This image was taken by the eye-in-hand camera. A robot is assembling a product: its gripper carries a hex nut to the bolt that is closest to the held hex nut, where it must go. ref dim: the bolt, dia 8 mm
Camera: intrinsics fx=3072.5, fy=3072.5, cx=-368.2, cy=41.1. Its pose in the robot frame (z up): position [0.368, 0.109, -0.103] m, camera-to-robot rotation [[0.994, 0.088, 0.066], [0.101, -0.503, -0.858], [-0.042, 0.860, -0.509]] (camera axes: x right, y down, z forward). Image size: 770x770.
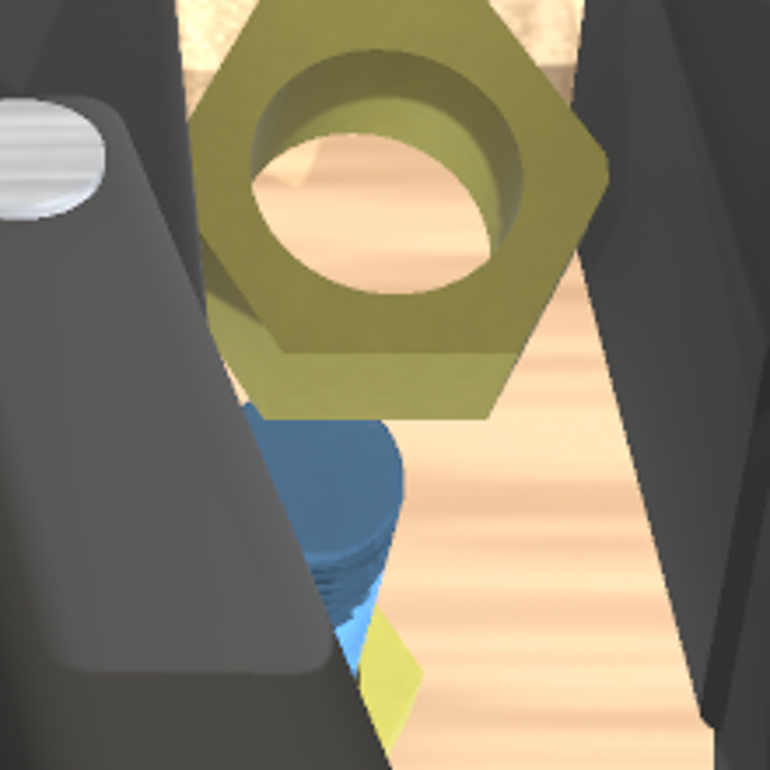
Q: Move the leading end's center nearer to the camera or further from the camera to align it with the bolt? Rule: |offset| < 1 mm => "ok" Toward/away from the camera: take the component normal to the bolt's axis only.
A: ok
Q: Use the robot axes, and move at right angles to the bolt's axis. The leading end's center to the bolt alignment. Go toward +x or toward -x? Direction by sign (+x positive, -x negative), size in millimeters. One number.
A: 0.0
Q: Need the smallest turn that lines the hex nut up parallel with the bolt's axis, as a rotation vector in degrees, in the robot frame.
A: [-4, -1, 1]
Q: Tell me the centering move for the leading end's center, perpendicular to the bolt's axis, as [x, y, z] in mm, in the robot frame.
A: [0.0, 0.0, -0.6]
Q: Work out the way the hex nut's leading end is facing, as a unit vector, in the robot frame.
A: [0.19, -0.98, -0.08]
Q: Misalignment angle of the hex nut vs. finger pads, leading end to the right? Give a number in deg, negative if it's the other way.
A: -1
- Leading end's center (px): [360, 248]
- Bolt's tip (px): [308, 468]
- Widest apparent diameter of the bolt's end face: 193 px
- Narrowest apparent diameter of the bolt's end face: 171 px
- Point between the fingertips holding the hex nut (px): [367, 18]
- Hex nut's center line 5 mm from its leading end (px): [378, 191]
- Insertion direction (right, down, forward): [0.10, 0.51, 0.85]
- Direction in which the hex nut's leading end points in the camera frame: [0.09, 0.44, 0.89]
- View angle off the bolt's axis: 24°
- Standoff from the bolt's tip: 21.1 mm
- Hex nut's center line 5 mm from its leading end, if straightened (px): [375, 180]
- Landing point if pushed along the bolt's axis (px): [310, 482]
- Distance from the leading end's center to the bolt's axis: 0.6 mm
